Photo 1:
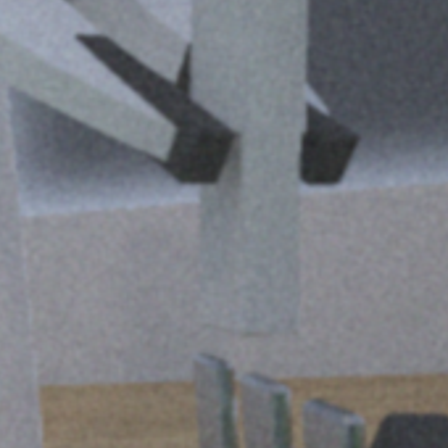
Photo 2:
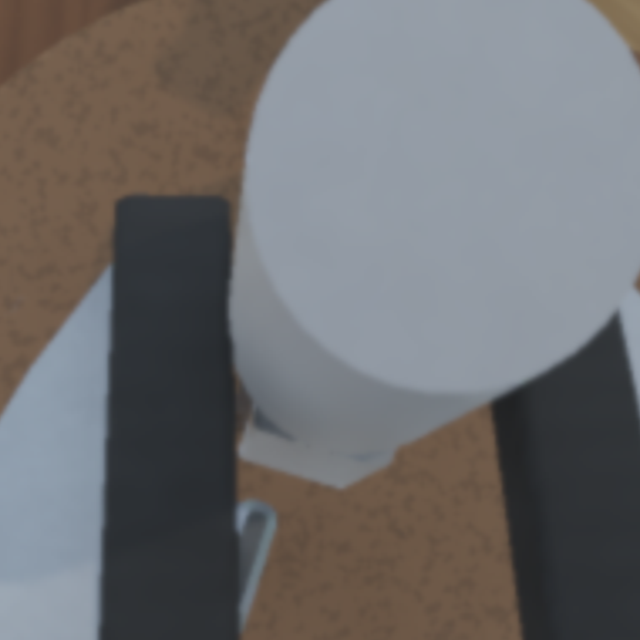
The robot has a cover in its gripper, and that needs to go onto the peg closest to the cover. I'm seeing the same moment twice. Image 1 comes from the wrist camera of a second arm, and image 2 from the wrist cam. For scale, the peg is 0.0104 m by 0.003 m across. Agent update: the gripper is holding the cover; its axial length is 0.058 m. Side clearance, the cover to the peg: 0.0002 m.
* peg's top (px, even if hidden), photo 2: (314, 333)
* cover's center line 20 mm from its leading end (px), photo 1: (247, 173)
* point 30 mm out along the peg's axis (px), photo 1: (247, 140)
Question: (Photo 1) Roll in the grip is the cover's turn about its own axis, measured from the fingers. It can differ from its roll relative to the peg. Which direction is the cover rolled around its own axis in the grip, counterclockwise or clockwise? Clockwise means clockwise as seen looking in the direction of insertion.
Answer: clockwise
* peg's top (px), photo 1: (263, 378)
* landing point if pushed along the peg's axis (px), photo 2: (310, 376)
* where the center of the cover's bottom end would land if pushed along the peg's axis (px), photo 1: (249, 375)
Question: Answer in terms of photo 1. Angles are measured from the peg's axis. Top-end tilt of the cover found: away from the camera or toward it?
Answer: The top end is tilted 2° away from the camera.
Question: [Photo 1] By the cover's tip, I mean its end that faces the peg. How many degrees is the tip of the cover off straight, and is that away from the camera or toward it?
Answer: 2°, toward the camera
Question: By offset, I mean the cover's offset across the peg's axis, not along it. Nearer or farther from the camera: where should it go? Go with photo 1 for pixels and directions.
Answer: nearer
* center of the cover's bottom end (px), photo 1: (246, 328)
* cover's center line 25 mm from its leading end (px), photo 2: (361, 312)
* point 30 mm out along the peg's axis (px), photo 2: (400, 263)
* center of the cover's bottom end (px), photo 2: (324, 367)
